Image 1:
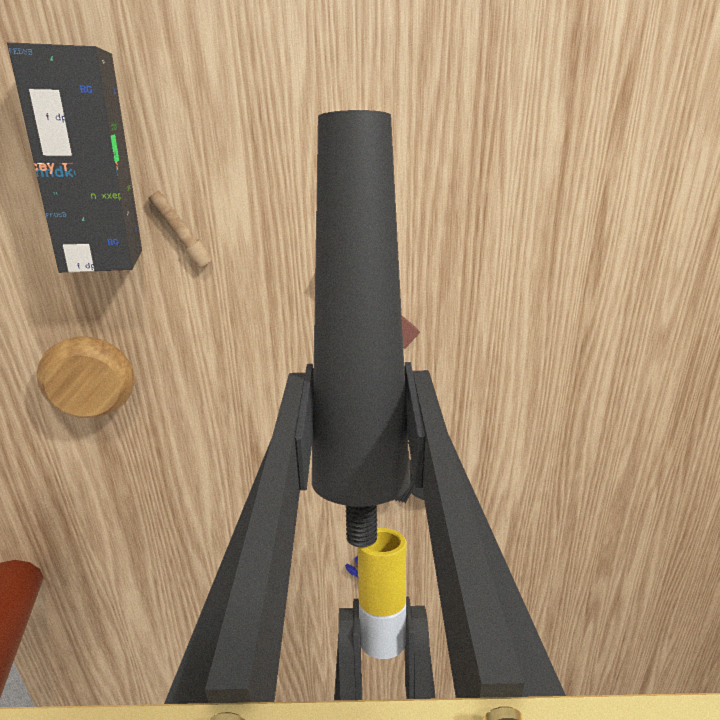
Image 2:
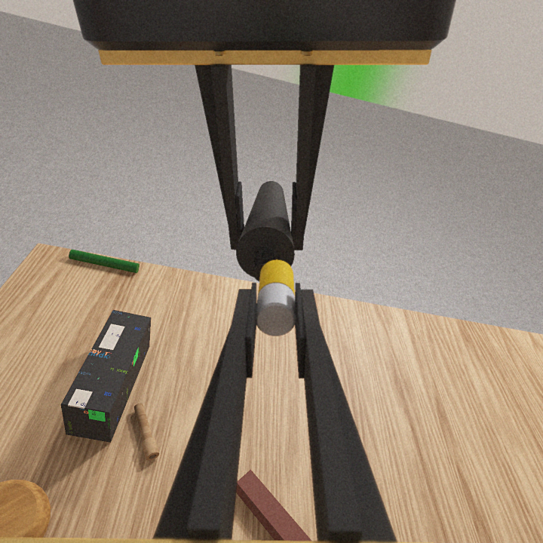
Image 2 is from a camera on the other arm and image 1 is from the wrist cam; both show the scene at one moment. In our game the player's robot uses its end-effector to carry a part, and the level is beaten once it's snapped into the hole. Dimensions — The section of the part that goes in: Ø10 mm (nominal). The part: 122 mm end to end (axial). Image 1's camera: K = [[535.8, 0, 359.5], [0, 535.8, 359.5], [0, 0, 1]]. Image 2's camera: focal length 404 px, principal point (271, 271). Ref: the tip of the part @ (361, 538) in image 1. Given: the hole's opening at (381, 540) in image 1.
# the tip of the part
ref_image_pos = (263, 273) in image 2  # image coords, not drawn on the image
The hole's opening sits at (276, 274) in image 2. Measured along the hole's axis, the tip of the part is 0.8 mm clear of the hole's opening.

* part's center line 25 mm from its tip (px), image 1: (360, 466)
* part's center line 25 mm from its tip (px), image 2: (265, 250)
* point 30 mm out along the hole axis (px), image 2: (277, 248)
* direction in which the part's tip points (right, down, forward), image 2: [-0.03, 0.48, -0.88]
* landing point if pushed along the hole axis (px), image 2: (263, 274)
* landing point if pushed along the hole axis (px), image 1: (361, 540)

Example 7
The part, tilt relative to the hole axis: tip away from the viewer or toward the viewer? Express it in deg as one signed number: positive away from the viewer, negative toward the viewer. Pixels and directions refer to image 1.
2

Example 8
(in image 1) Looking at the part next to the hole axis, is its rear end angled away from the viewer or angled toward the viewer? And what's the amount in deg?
2° toward

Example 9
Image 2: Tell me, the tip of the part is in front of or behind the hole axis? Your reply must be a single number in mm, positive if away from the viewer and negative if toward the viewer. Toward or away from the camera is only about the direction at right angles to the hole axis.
1
